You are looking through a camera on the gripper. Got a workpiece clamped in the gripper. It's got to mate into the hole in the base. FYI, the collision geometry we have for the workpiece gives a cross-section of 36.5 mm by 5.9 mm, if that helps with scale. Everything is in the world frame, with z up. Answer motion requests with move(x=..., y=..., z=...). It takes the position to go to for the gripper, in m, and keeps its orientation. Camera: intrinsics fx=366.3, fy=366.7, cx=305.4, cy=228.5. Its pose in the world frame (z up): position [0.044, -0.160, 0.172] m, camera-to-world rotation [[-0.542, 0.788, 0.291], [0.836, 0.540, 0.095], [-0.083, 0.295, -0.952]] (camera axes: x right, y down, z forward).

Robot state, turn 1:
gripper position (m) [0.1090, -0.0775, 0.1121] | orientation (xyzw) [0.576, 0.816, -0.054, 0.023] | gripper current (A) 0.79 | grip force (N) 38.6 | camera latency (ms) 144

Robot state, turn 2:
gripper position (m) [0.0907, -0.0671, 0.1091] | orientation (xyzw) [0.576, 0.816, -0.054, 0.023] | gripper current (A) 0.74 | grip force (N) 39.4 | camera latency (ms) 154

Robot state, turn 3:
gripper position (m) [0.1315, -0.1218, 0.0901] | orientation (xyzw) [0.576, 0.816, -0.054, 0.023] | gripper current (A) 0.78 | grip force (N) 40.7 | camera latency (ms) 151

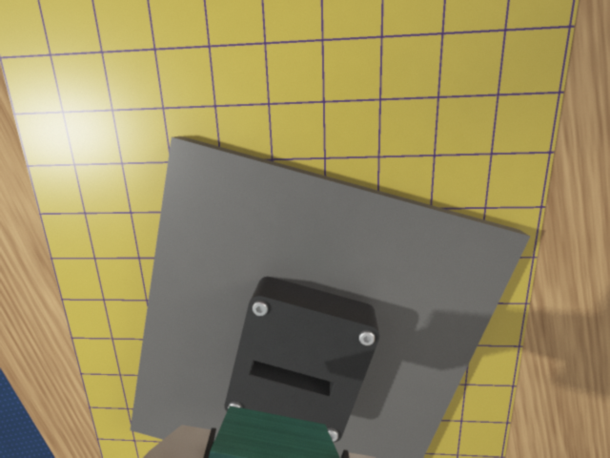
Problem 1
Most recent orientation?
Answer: [0.576, 0.816, -0.054, 0.023]
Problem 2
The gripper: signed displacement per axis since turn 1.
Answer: [0.0225, -0.0443, -0.0220]
